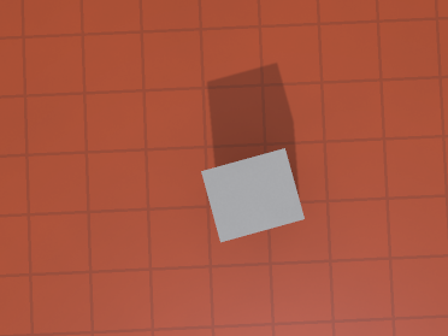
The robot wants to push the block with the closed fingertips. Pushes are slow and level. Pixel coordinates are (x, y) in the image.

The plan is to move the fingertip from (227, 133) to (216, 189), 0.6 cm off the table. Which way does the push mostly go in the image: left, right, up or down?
down

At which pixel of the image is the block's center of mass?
(255, 196)

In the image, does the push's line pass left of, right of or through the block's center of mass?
Left of it

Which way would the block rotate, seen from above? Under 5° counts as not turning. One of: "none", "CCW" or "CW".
CCW
